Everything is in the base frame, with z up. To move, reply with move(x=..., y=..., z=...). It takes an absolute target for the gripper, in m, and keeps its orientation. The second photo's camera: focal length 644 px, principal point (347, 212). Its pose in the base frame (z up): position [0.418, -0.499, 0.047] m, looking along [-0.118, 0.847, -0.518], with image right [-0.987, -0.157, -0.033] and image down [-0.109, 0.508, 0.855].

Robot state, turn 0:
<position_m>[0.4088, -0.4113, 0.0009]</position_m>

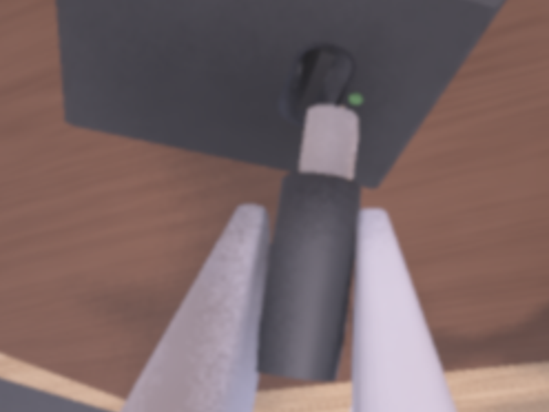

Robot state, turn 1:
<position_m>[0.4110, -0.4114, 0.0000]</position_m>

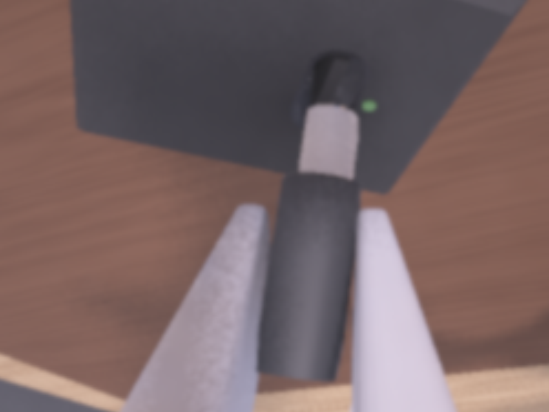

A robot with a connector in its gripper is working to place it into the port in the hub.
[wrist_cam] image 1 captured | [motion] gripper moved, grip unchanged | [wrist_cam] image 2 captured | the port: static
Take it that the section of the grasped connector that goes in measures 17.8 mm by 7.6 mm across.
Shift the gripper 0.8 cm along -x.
move(x=0.4030, y=-0.4114, z=0.0000)

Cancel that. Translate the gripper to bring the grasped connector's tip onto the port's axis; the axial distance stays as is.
move(x=0.4123, y=-0.4136, z=0.0000)

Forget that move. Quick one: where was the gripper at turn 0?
[0.4088, -0.4113, 0.0009]
